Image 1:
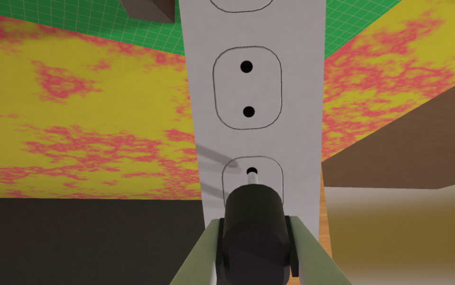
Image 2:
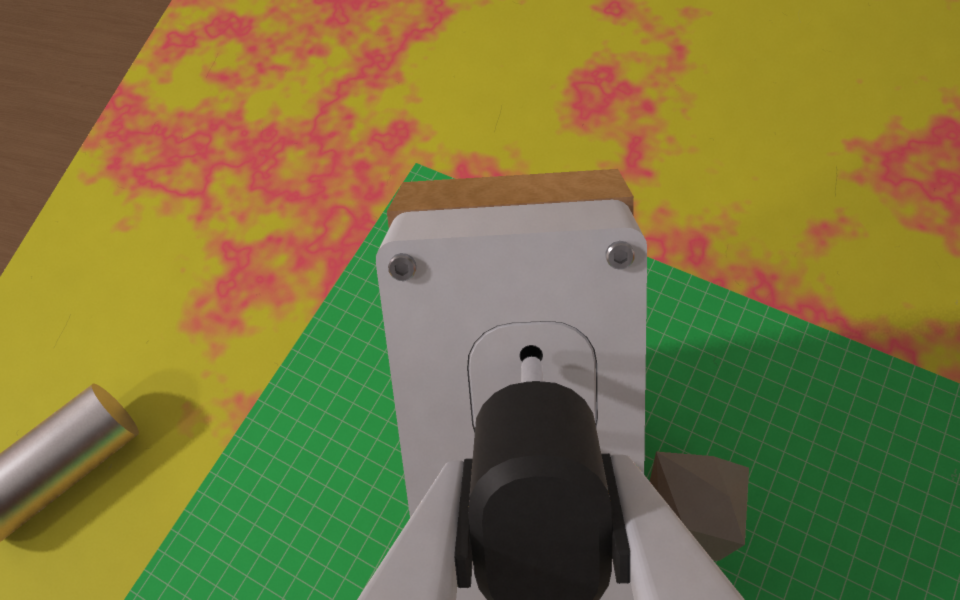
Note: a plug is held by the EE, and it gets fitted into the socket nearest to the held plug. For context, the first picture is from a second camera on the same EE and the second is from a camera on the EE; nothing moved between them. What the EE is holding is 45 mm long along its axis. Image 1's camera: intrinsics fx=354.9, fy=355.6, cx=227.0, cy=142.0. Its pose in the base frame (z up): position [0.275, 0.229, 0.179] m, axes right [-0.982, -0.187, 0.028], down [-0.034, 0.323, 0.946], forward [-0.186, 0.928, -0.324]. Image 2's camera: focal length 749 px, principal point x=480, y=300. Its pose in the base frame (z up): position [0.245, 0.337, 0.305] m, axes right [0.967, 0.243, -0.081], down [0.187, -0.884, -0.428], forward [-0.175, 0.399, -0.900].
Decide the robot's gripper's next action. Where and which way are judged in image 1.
It's lined up and straight, so guide it straight in.
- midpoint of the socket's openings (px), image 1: x=252, y=190
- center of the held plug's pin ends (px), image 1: x=253, y=194
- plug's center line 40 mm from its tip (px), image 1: x=256, y=253
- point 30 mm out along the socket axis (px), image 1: x=255, y=230
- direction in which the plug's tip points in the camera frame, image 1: [0.04, -0.39, 0.92]
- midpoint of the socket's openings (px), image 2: x=533, y=394
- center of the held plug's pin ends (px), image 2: x=533, y=404
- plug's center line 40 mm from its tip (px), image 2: x=540, y=528
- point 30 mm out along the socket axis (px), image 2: x=537, y=476
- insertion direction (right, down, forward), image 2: [0.04, -0.39, 0.92]
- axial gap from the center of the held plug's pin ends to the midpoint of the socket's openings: 0.0039 m
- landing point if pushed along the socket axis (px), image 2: x=533, y=394
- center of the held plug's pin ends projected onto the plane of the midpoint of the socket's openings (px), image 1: x=252, y=189
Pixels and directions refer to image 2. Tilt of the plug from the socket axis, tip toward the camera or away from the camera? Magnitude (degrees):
0.0°
